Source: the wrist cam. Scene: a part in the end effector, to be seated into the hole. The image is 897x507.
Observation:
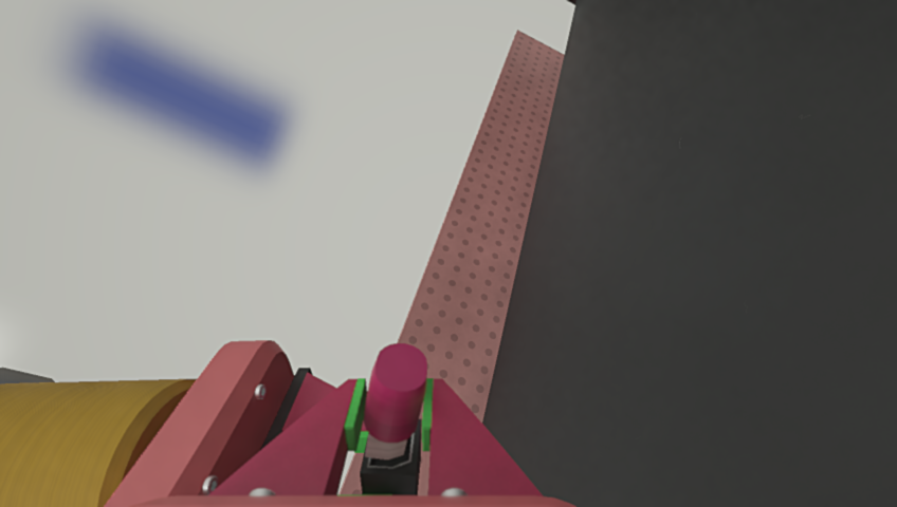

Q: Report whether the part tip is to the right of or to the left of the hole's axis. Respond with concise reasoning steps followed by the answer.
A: Leading end at [386, 437], hole at [392, 444]
Gap along the axis ≈ 2.9 mm
Pushed straight in, it lands at [387, 443]
Its miss has a component of 5.2 px to the left
Scale that way ≈ 3.15 px/mm
Offset = 5.2 / 3.15 = 1.7 mm
So: Left
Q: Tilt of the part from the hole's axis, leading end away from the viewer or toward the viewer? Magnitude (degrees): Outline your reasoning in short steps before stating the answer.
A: If it were straight, the part would be seen about 36° from end-on
It's seen about 35° from end-on
Its back end leans 36 - 35 = 1° toward the viewer, so its leading end points away from the viewer
So: Away, 1°
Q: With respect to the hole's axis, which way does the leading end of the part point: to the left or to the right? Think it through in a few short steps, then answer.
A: Leading end at [386, 437]
30 mm back along its center line: [400, 371]
If it were straight, that would be at [383, 369]
The difference has a component of 17.2 px to the right
At about 3.58 px/mm, that's 17.2 / 3.58 = 4.8 mm
Its back end leans asin(4.8 / 30) = 9° that way, so its leading end points to the left
So: Left
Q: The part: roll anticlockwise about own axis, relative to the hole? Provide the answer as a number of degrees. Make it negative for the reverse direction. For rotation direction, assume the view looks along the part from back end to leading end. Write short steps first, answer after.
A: Across its leading end, its midline runs from [368, 435] to [404, 440]
Matched to the hole, that would run from [368, 434] to [404, 440]
So it's rolled about 1° anticlockwise
So: +1
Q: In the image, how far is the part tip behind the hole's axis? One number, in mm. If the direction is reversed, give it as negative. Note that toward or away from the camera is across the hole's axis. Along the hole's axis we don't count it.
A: +0.4
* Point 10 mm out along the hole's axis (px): [391, 423]
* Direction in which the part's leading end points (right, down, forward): [-0.20, 0.85, 0.49]
